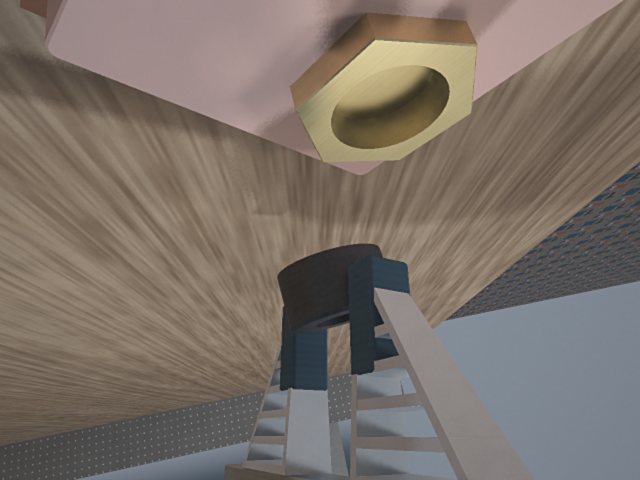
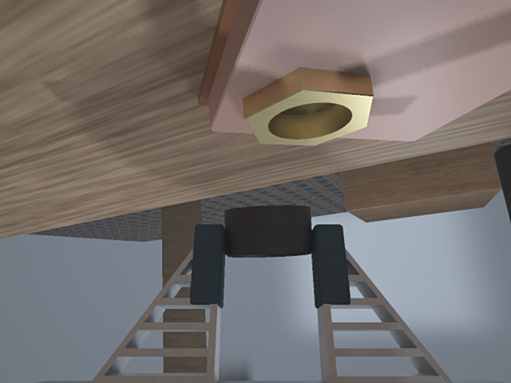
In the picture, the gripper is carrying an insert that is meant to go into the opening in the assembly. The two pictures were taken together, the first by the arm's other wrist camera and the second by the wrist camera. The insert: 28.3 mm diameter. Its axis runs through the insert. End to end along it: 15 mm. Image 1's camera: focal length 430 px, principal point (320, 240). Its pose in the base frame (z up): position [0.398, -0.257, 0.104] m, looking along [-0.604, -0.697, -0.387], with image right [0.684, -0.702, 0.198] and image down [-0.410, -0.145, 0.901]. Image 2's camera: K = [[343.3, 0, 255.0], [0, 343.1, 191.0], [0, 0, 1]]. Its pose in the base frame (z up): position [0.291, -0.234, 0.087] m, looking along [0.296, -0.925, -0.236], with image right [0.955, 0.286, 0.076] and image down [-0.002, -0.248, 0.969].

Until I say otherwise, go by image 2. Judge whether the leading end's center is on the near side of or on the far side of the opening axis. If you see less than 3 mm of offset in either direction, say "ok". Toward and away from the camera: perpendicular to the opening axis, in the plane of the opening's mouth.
near side
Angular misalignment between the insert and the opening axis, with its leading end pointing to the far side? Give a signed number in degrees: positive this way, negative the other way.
-6
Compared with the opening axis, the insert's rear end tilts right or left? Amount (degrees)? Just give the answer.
3 deg left
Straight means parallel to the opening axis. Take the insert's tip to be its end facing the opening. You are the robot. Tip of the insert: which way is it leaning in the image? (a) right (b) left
a
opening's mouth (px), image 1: (389, 112)
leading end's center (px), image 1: (328, 264)
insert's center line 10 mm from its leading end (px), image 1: (339, 300)
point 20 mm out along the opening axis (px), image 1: (409, 171)
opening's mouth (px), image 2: (309, 123)
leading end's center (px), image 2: (267, 209)
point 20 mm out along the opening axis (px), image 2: (315, 170)
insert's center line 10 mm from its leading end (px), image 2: (268, 240)
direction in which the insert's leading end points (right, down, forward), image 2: [-0.04, -0.99, 0.14]
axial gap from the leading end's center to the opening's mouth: 37.6 mm
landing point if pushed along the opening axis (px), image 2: (258, 105)
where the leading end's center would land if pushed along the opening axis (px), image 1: (303, 148)
